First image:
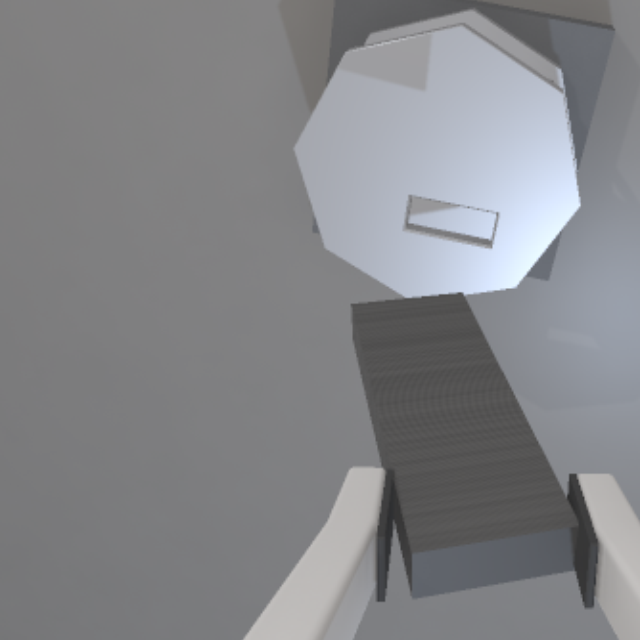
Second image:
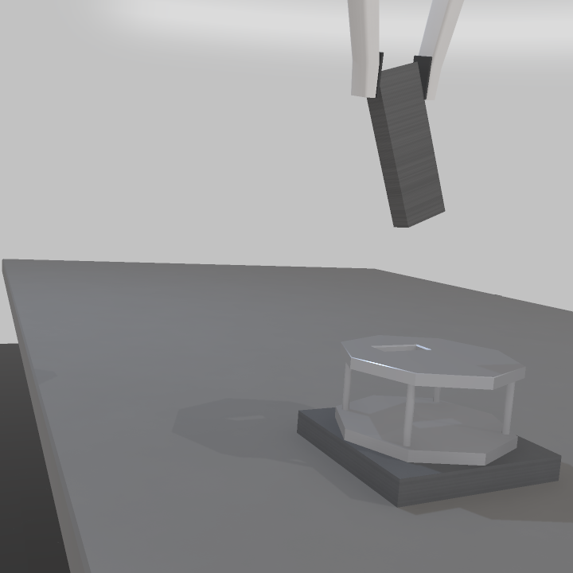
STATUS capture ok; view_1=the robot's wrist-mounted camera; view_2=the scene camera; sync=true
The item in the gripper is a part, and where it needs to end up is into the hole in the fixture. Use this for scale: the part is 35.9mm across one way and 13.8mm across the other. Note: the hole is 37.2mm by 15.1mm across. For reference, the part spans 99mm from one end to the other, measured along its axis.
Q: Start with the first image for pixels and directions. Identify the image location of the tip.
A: [407, 316]
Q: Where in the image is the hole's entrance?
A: [450, 222]
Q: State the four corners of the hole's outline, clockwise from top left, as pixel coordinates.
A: [410, 197], [497, 214], [490, 246], [405, 229]
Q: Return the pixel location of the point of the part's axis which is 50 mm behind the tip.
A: [443, 414]
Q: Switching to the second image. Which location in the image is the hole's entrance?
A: [401, 347]
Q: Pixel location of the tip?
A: [419, 219]
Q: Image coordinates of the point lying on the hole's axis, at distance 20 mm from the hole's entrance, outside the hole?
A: [403, 319]
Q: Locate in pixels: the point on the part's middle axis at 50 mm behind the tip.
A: [405, 145]
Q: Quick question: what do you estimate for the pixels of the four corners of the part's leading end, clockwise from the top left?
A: [393, 227], [430, 211], [445, 211], [408, 227]
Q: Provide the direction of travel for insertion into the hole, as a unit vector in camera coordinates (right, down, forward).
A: [-0.07, 0.99, 0.12]
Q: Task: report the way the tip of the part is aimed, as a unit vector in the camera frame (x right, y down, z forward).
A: [0.24, 0.93, 0.27]
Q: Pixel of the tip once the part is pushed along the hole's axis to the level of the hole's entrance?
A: [407, 348]
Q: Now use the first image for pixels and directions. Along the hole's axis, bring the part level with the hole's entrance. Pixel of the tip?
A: [441, 216]
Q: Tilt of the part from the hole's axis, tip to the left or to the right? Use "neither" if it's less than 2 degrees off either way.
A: left
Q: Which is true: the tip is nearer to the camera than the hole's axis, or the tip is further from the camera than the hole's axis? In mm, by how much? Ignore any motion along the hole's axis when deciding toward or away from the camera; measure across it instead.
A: nearer, 1.4 mm
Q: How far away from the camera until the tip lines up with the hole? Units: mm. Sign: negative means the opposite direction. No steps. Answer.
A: 1.4
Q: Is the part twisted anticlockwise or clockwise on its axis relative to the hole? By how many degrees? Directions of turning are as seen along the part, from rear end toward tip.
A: anticlockwise, 9 degrees
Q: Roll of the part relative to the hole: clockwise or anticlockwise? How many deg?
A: anticlockwise, 9 degrees
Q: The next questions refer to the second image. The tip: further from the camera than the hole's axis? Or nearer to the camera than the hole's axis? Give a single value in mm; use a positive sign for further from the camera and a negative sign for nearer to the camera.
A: 1.1
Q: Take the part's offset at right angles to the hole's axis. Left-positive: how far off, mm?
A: -4.6 mm
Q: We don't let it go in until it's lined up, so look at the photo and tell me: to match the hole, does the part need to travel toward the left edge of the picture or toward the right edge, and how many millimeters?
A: Toward the left edge, 4.6 mm
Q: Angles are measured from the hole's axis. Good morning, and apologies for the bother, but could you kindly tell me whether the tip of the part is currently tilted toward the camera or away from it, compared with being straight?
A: Away
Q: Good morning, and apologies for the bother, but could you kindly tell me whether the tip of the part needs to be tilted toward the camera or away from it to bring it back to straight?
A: Toward
